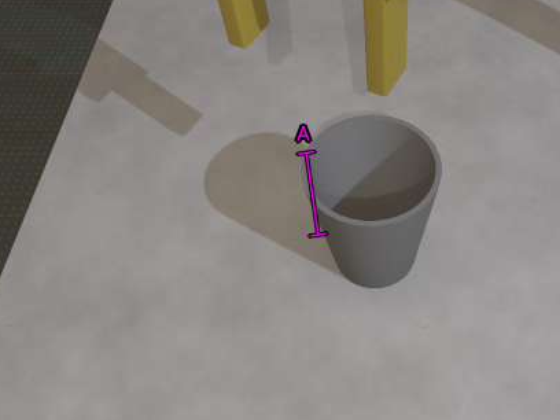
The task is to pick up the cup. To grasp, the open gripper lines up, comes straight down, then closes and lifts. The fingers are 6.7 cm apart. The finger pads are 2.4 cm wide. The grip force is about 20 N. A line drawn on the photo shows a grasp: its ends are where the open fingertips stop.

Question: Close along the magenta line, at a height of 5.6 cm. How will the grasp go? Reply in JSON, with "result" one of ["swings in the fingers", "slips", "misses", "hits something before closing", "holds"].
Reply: {"result": "hits something before closing"}
